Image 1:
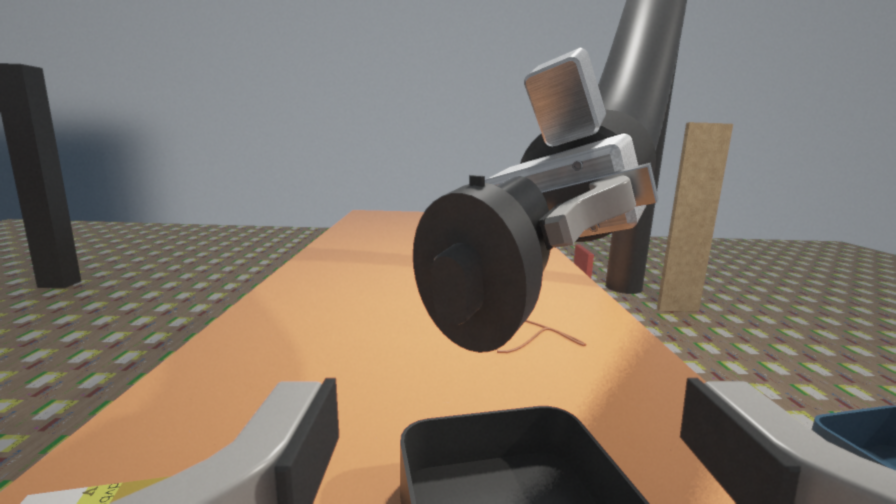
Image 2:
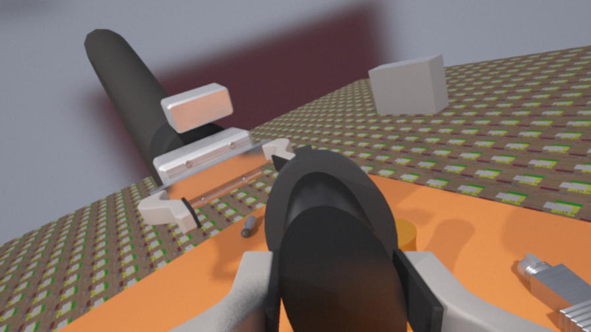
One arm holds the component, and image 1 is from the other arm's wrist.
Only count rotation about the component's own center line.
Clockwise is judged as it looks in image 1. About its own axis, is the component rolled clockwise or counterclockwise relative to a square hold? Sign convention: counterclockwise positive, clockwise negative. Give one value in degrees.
-18
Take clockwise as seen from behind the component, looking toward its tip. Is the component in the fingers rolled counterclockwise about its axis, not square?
Yes
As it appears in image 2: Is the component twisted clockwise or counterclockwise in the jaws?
Counterclockwise
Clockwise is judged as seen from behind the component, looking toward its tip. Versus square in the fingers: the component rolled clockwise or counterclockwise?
Counterclockwise
